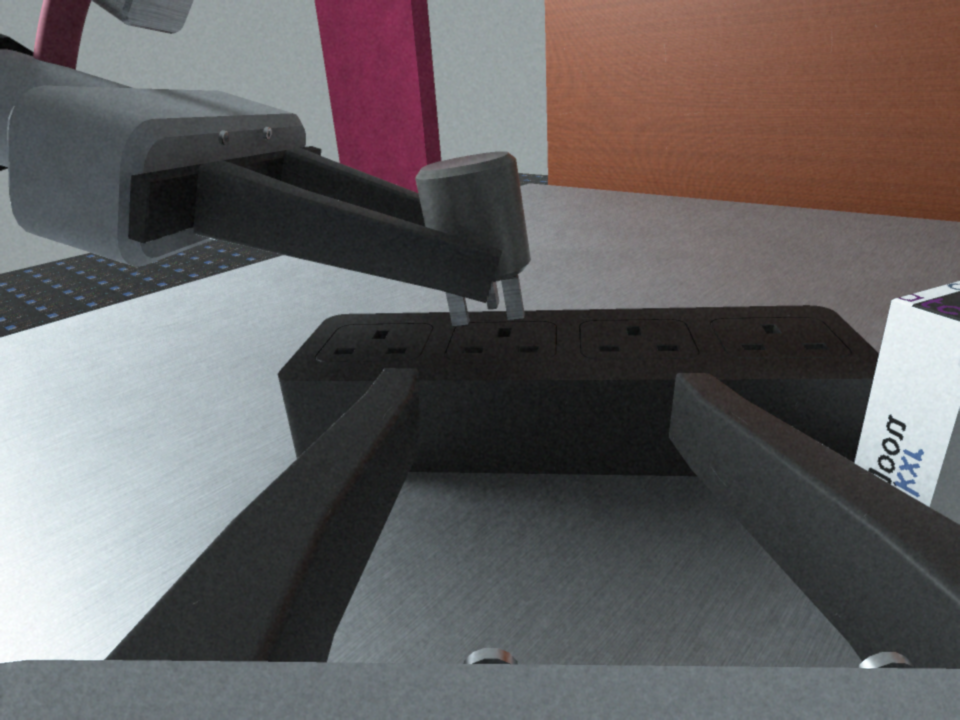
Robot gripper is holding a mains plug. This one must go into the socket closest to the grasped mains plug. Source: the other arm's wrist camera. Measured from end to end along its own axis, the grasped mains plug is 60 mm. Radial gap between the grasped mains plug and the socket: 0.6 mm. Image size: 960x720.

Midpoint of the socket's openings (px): [502, 339]
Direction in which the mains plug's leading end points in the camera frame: [0.17, 0.90, 0.40]
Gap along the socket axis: 1.2 cm
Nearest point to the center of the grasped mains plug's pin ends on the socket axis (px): [501, 312]
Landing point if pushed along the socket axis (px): [493, 340]
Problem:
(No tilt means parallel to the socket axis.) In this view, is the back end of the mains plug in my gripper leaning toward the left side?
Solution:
Yes
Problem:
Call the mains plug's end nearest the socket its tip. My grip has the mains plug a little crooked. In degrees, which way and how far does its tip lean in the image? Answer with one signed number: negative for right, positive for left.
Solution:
-6.3°
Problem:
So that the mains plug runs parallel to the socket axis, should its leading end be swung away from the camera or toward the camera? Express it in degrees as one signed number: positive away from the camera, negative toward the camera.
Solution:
1.7
